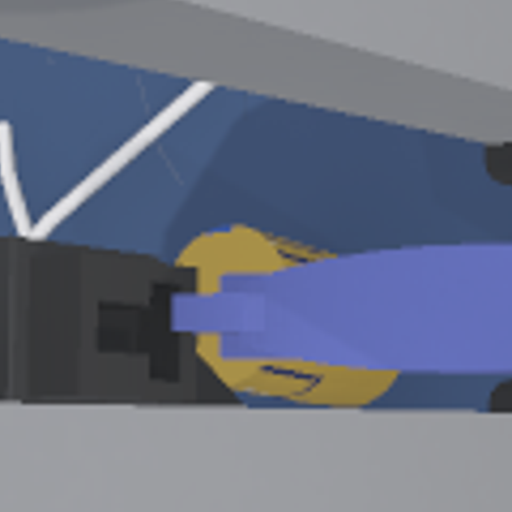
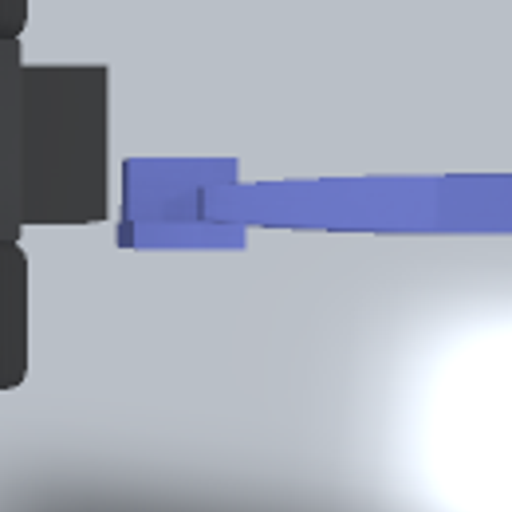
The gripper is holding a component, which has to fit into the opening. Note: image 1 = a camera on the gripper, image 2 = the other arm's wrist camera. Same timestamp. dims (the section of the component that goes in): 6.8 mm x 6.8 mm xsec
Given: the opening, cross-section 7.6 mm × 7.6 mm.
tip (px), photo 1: (206,315)
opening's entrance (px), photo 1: (141,329)
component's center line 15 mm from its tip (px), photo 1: (341,312)
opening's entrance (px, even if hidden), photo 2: (91,149)
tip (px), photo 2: (124,203)
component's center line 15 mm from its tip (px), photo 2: (319,204)
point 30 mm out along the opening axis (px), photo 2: (477,153)
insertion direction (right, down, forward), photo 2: [-0.99, 0.00, -0.12]
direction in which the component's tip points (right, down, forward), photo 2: [-1.00, 0.00, -0.10]
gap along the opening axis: 3 mm
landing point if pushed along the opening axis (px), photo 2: (87,203)
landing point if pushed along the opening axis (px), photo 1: (182,317)
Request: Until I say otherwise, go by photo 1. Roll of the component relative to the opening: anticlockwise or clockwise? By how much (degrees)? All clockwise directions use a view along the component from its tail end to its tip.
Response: 1 degree anticlockwise
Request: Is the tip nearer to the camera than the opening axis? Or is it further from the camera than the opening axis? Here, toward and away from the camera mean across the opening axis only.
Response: further
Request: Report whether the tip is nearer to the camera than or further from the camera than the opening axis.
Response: further
